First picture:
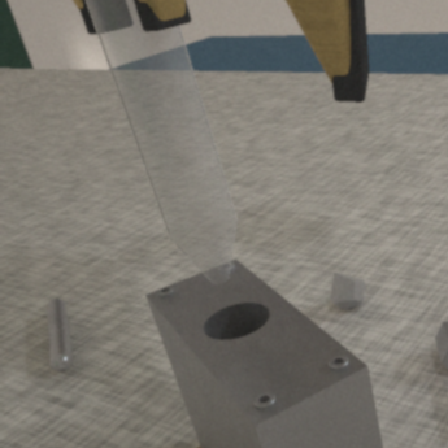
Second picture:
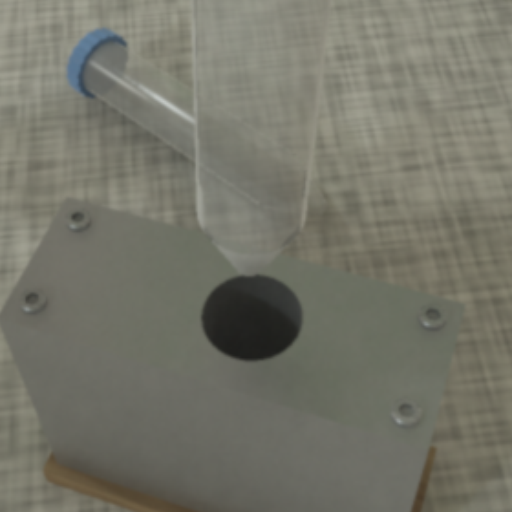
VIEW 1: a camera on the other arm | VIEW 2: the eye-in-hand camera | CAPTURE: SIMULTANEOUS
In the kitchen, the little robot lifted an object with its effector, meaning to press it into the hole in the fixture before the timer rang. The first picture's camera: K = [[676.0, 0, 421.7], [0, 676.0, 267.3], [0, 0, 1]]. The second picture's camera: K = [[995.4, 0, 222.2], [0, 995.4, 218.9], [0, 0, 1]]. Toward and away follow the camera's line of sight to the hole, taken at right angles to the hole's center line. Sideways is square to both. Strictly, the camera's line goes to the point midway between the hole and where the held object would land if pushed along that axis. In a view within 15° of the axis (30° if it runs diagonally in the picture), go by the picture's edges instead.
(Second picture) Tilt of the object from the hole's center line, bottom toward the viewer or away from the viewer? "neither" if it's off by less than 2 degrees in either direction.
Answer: neither
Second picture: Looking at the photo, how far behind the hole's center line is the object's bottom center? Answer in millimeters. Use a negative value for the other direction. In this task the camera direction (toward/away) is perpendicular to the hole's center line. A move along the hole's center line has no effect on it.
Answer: +1.6
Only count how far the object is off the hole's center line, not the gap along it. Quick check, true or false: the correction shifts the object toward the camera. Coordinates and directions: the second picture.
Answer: True
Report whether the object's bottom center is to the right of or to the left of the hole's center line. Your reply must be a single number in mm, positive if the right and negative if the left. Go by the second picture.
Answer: -0.3
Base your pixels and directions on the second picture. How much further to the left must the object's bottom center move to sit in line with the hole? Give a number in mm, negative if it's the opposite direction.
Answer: -0.3
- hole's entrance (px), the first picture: [236, 320]
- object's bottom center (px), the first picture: [220, 280]
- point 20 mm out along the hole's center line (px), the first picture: [219, 262]
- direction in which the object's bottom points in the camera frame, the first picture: [0.14, 0.88, 0.46]
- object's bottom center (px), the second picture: [249, 265]
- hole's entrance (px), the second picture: [252, 316]
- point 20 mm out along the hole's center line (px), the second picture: [250, 257]
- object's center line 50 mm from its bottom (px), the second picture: [257, 70]
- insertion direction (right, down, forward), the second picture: [0.04, 0.61, 0.79]
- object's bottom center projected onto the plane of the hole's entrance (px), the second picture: [250, 309]
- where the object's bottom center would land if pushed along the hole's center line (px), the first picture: [233, 323]
